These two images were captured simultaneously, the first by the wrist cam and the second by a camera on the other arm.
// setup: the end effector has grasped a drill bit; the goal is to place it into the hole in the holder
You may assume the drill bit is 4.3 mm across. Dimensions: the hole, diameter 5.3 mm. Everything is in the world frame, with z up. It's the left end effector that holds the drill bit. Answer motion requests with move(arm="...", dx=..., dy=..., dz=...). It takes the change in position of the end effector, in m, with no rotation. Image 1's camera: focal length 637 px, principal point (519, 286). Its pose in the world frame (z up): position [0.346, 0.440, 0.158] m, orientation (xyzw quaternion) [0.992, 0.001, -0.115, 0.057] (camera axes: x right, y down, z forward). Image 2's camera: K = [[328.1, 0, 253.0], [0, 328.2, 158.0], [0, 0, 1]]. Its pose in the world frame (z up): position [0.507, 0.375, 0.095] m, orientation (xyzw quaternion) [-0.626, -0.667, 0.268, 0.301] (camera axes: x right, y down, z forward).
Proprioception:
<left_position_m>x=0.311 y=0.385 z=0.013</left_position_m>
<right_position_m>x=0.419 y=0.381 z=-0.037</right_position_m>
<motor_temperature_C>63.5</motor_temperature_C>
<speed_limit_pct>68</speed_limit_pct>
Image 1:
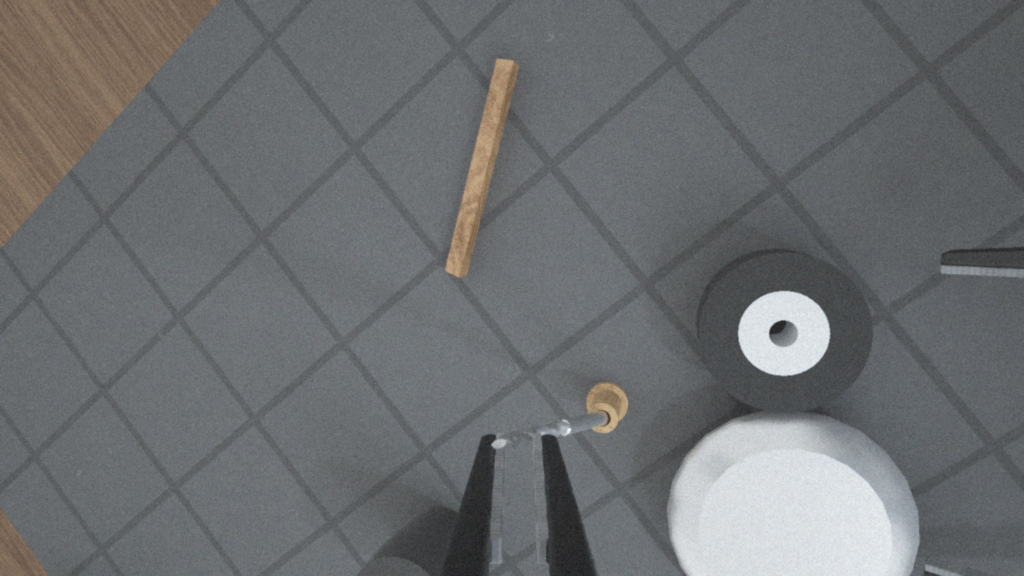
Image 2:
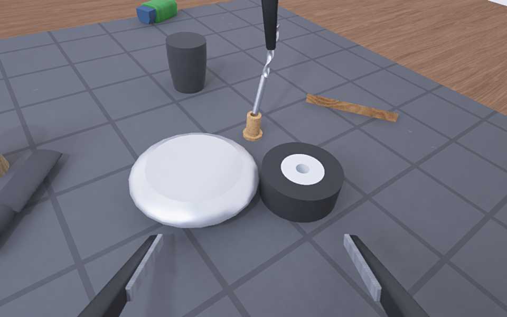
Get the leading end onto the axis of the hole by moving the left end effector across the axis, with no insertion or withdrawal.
move(arm="left", dx=0.000, dy=0.000, dz=0.000)
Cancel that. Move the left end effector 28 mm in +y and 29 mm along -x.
move(arm="left", dx=-0.029, dy=0.028, dz=0.000)
